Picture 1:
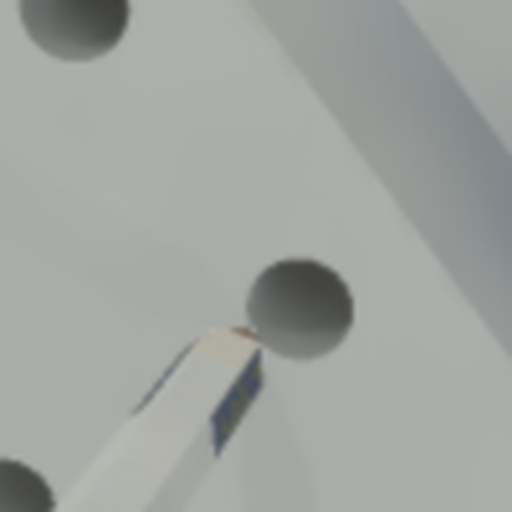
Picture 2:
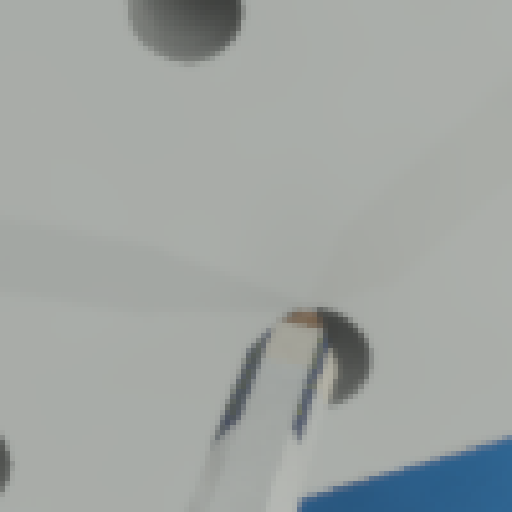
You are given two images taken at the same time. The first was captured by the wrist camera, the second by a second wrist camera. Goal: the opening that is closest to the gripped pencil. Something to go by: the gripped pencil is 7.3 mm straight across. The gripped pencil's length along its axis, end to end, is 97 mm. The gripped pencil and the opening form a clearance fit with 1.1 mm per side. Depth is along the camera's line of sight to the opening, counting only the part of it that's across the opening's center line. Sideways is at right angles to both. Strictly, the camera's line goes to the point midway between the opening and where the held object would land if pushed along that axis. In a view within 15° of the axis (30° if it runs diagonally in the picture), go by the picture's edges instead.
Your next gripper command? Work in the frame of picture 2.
Swing the gripped pencil's back end 3 degrees left, pivoting on its leading end. Move the gripped pencil 2.3 mm right and 4.1 mm away from the camera. Then guide it straight in.
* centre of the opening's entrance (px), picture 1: [300, 309]
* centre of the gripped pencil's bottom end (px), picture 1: [250, 329]
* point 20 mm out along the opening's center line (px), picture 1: [258, 382]
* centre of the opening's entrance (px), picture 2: [316, 358]
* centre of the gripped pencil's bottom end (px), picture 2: [309, 308]
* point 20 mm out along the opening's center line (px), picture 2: [277, 448]
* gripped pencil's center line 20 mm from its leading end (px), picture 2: [279, 397]
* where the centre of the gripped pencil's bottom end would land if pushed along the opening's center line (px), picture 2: [309, 307]
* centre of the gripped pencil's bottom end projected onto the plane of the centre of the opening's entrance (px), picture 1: [251, 329]
